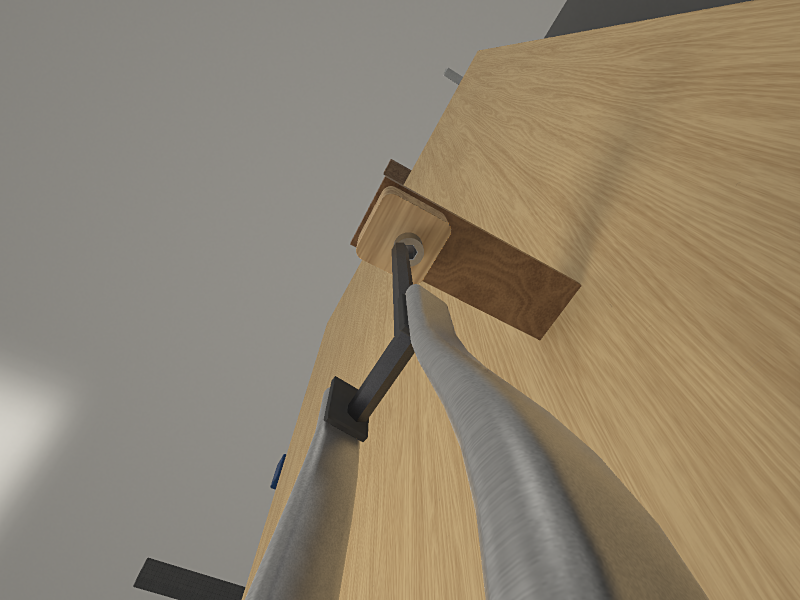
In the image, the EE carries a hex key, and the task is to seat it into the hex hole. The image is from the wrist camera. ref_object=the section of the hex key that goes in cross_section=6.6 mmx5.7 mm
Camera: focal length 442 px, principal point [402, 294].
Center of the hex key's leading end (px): [399, 249]
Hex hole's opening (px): [409, 252]
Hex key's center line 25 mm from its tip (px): [401, 271]
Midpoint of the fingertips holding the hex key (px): [383, 349]
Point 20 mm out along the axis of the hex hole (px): [411, 268]
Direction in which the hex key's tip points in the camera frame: [-0.03, -0.39, 0.92]
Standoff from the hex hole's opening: 13 mm
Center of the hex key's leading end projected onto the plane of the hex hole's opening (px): [398, 239]

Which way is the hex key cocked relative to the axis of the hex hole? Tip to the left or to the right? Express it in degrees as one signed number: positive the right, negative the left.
0

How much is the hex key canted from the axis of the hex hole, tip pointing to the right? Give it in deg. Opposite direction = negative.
0

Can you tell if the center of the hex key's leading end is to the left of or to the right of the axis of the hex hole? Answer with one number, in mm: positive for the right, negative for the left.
-4

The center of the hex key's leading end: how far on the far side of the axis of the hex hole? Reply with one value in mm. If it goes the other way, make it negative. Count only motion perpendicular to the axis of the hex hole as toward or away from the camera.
-6
